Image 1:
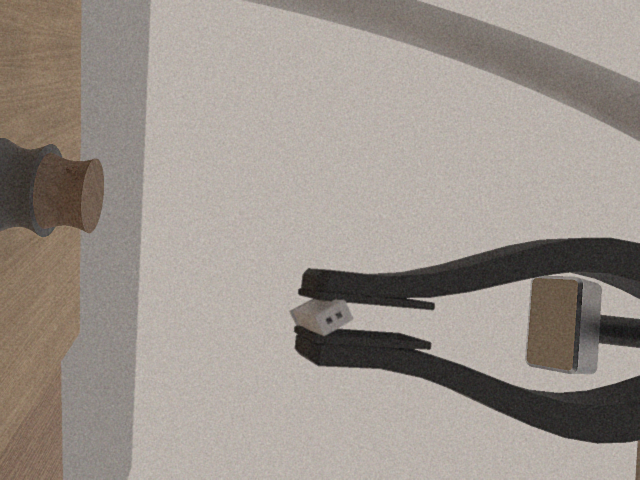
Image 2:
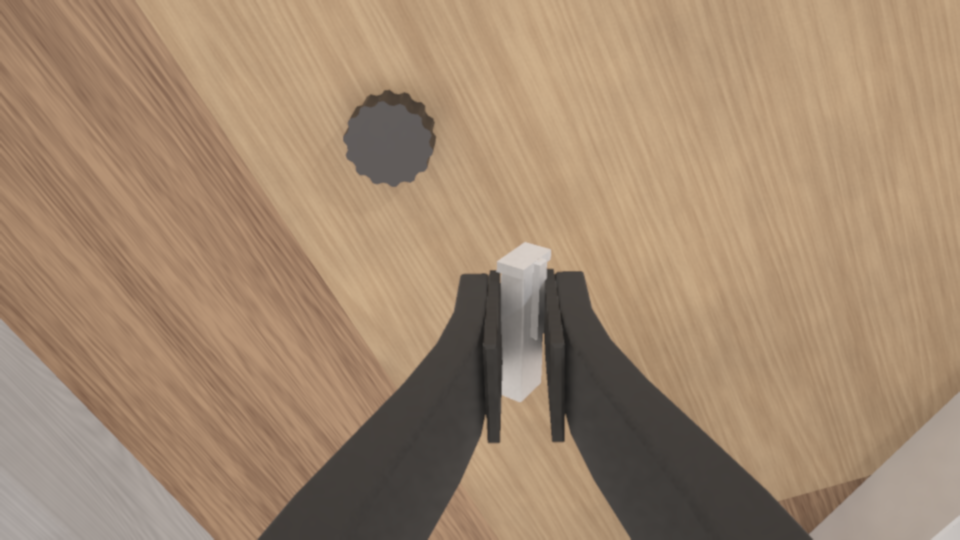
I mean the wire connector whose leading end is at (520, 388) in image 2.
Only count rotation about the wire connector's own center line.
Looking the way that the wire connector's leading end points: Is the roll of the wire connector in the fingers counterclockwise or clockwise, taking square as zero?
clockwise

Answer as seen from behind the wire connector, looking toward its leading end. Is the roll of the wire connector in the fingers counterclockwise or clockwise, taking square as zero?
clockwise

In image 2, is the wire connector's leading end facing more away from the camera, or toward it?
away
